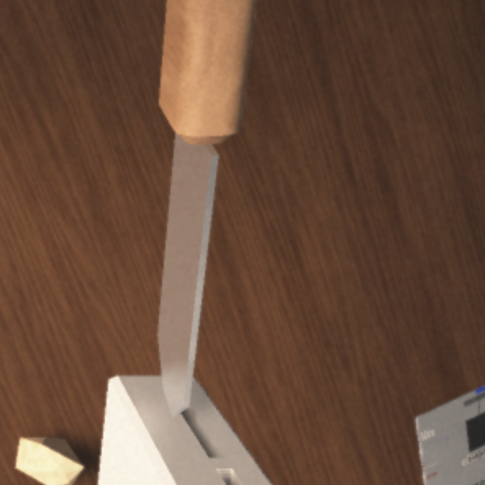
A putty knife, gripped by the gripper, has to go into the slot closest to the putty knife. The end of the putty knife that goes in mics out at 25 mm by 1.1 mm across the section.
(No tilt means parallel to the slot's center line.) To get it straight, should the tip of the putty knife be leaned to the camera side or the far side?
Lean it 11° to the camera side.

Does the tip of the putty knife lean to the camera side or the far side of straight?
It leans to the far side, by 11°.

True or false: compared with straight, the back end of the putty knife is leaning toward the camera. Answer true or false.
true

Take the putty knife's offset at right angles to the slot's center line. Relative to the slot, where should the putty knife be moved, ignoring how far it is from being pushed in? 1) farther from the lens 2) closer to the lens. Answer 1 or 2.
2

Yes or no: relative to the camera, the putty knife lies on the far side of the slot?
Yes

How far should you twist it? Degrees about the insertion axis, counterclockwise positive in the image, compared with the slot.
+3

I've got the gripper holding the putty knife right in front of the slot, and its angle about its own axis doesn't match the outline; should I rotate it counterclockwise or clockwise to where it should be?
Rotate it 3° counterclockwise.

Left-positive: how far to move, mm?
-5.6 mm

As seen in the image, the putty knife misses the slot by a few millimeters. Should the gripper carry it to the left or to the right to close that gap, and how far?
To the right, 5.6 mm
